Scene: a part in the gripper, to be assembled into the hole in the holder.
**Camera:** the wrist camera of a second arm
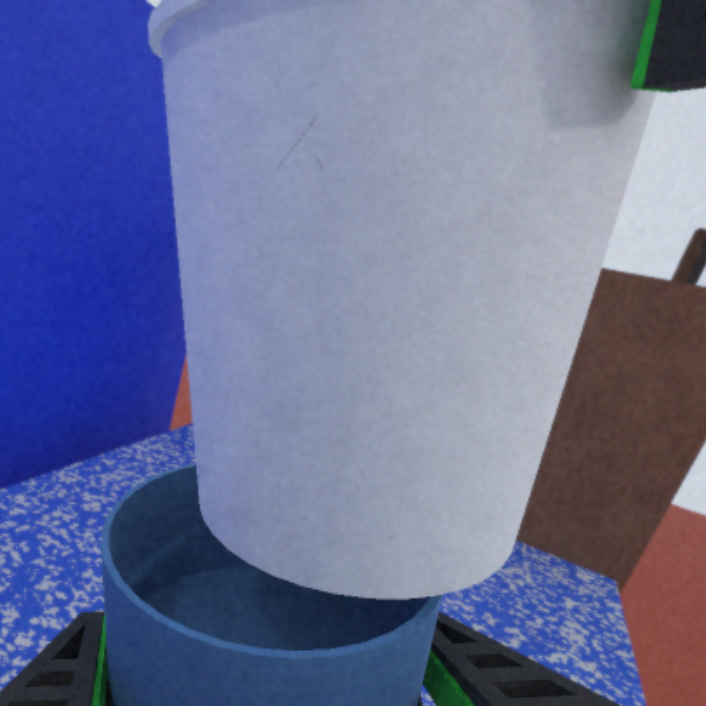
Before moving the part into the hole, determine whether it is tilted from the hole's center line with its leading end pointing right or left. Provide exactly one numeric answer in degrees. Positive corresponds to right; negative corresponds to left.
2
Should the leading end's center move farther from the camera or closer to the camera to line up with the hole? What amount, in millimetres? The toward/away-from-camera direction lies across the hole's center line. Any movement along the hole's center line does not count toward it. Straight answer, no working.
6 mm closer
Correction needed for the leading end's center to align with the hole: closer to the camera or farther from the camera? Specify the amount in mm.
6 mm closer
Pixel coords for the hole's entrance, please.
[264, 531]
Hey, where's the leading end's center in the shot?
[345, 501]
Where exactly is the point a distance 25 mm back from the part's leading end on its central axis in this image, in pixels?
[357, 363]
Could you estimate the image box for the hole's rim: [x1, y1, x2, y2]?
[109, 461, 435, 650]
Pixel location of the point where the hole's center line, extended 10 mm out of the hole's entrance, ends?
[268, 481]
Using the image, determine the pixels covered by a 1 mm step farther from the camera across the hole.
3.2
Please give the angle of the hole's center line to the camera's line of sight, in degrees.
57
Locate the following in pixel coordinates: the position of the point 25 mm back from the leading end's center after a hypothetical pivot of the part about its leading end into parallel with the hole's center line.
[363, 363]
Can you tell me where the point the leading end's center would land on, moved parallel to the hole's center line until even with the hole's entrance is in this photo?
[341, 525]
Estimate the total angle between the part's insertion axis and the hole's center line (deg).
2
